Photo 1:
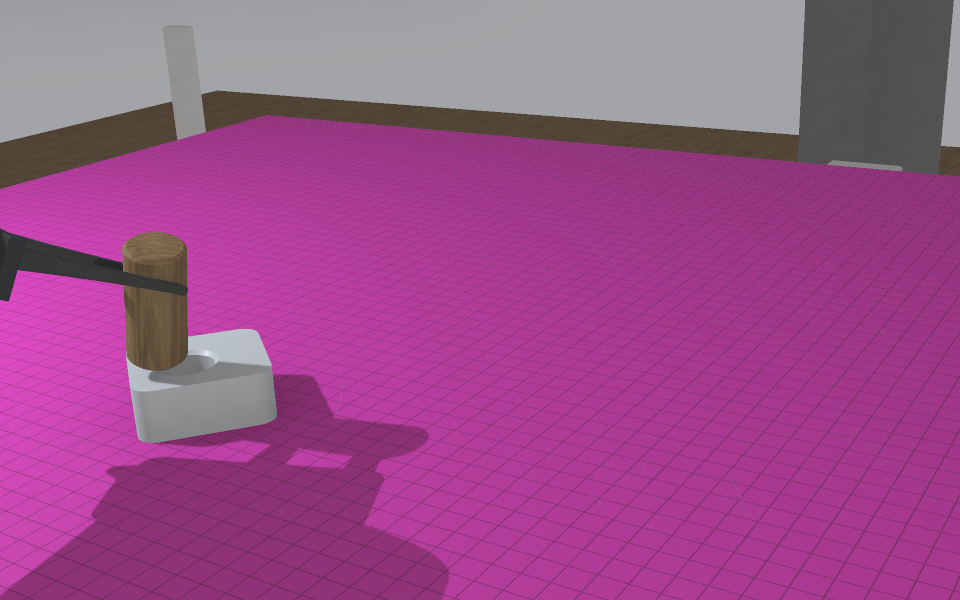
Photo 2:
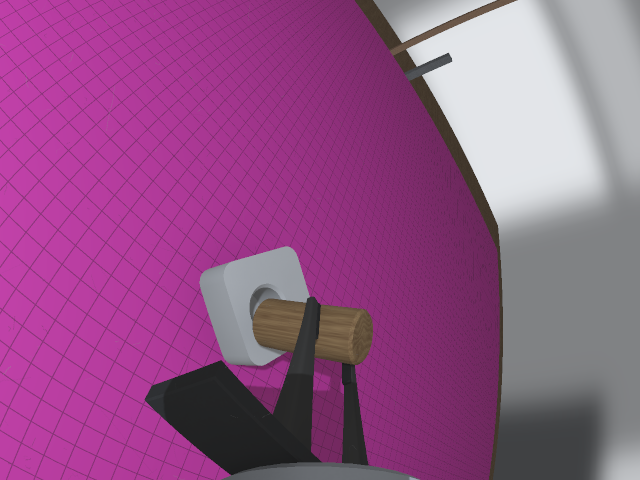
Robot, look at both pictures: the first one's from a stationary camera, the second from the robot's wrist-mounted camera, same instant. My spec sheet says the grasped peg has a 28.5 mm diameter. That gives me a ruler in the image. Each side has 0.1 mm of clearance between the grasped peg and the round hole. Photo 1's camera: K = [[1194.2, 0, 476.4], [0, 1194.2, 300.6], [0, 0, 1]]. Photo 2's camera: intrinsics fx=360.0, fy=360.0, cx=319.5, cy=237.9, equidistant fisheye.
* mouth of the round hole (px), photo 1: [184, 362]
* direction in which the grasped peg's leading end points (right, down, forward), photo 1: [-0.12, 0.84, 0.53]
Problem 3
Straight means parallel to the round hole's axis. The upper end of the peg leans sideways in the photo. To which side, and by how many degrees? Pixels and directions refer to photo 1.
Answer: Right, 6°
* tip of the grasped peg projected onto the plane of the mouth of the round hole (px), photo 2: [258, 323]
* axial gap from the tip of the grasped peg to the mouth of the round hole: 7.7 mm
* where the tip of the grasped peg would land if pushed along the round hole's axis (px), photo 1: [159, 369]
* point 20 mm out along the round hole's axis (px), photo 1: [179, 324]
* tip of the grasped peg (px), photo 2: [266, 322]
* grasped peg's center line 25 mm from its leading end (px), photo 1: [156, 311]
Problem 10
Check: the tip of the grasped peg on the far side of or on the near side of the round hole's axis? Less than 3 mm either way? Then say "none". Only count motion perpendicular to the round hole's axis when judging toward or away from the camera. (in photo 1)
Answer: near side
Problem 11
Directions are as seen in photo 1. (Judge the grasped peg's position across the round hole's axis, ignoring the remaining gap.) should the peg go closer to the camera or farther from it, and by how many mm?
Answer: farther from the camera, 4.8 mm
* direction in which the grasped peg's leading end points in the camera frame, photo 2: [-0.86, -0.01, 0.51]
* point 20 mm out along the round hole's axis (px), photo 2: [293, 306]
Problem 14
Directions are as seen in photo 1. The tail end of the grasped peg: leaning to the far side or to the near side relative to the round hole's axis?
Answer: near side
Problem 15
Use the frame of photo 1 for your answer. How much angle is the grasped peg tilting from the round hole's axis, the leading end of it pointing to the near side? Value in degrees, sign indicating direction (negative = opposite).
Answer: -15
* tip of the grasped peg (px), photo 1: [157, 354]
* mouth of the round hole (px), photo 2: [269, 309]
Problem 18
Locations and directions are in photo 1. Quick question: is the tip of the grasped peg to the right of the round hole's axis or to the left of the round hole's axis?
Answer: left
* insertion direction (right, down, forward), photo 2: [-0.76, 0.23, 0.60]
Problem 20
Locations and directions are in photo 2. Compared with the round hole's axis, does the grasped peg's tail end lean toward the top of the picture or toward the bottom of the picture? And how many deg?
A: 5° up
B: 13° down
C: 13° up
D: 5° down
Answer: B
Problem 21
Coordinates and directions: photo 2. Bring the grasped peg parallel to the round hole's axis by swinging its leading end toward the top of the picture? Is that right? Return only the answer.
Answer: no
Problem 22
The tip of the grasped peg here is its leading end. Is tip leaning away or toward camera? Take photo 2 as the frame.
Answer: toward
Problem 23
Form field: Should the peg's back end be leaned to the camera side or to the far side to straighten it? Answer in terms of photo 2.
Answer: The back end should be leaned 9° to the camera side.
